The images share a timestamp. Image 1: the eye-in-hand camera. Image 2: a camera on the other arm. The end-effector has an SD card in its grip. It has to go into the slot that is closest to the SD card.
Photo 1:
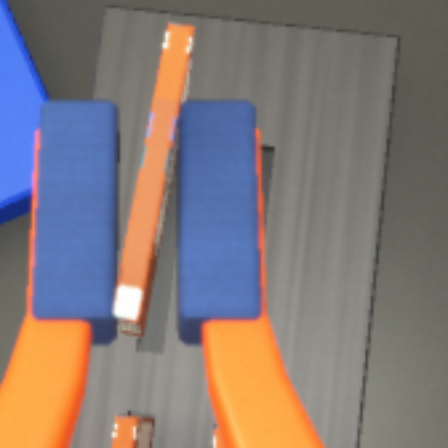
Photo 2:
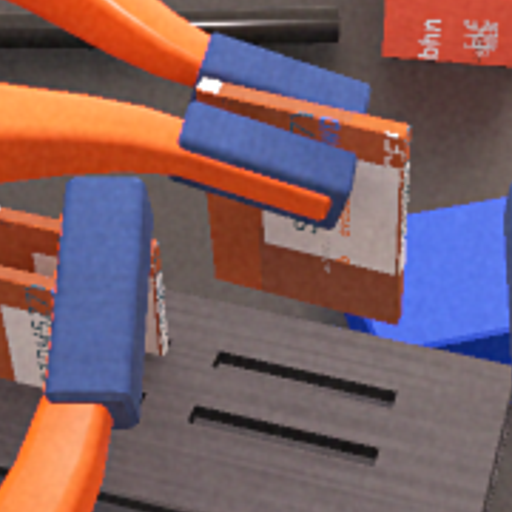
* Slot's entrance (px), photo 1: x=163, y=242
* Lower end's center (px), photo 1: x=155, y=219
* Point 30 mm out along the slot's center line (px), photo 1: x=144, y=199
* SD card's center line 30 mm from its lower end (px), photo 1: x=153, y=172
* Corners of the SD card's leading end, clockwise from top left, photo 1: x=166, y=103, x=186, y=107, x=143, y=337, x=122, y=333
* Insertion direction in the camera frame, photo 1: [0.06, 0.18, 0.98]
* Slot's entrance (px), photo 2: x=304, y=379
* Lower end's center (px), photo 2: x=307, y=297
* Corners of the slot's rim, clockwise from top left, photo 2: x=218, y=350, x=397, y=391, x=392, y=408, x=211, y=367
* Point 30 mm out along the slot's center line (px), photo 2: x=307, y=215
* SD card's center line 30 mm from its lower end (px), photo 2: x=302, y=119
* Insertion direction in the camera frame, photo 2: [-0.03, 0.71, 0.71]
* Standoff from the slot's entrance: 16.0 mm
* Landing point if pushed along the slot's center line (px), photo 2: x=306, y=379
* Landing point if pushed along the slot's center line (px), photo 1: x=164, y=240
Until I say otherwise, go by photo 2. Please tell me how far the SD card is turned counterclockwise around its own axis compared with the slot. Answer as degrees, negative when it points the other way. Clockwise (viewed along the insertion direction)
-4
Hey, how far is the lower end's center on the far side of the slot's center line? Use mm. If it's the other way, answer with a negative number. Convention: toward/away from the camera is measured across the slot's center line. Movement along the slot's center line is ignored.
-0.1
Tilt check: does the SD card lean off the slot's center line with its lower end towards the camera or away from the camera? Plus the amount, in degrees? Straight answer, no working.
Away, 3°
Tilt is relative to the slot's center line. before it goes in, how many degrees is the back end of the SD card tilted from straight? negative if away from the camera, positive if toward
+3°
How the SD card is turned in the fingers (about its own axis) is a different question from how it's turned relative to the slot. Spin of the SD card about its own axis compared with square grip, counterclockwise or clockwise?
Clockwise
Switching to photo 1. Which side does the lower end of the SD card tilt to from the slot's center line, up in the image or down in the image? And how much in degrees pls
Up, 1°
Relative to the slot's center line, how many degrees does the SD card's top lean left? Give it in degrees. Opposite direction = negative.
-3
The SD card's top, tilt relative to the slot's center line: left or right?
Right
